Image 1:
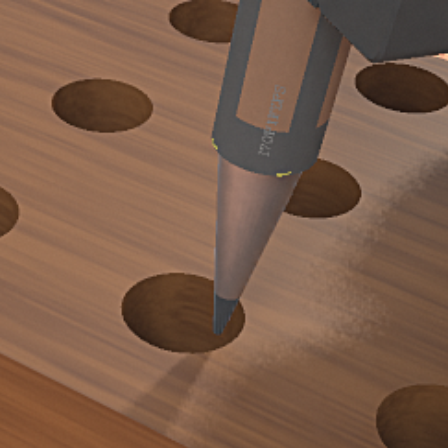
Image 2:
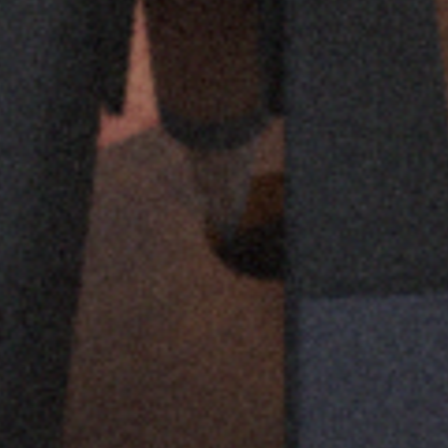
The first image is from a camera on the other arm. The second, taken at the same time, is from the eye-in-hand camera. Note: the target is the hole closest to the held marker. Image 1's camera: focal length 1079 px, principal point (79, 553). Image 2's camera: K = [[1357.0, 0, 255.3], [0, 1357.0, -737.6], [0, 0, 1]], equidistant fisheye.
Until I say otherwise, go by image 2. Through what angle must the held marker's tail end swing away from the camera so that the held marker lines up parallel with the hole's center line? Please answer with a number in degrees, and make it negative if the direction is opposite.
2.0

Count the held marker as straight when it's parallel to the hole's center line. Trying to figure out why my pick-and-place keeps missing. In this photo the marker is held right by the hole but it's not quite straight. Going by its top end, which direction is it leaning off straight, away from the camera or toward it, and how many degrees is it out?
Toward the camera, 2.0°

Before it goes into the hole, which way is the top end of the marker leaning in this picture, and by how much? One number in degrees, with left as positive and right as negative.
1.7°

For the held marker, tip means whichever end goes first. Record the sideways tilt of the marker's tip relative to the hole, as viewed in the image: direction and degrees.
Right, 1.7°

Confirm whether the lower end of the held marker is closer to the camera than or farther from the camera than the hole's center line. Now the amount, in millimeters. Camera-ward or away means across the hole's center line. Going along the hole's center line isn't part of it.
closer, 2 mm

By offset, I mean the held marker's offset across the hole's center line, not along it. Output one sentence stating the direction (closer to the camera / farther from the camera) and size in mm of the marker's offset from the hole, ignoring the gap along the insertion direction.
The marker is 2 mm closer to the camera.

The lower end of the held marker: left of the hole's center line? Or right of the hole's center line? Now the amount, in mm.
left, 5 mm
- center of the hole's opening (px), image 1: (183, 311)
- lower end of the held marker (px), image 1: (217, 331)
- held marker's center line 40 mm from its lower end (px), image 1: (292, 34)
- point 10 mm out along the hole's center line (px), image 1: (192, 249)
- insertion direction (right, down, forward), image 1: [-0.05, 0.62, 0.78]
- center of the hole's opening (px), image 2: (276, 225)
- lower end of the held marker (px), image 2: (228, 240)
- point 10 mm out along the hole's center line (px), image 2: (276, 178)
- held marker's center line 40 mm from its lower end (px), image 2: (209, 30)
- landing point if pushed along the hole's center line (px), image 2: (228, 241)
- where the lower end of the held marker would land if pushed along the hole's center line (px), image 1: (217, 332)

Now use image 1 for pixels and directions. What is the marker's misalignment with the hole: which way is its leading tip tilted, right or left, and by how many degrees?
Left, 2.6 degrees
